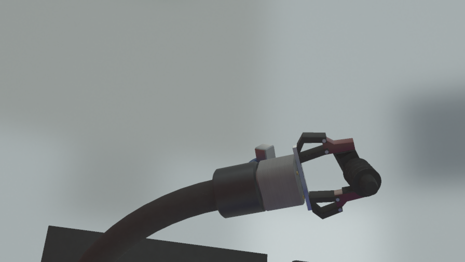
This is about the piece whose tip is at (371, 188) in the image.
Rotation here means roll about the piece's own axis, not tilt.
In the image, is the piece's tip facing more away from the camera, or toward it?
Toward
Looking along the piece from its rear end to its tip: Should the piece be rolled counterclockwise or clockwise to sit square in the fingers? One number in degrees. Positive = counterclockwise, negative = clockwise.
15
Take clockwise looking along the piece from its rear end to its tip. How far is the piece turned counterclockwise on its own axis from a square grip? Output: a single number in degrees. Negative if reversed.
-15
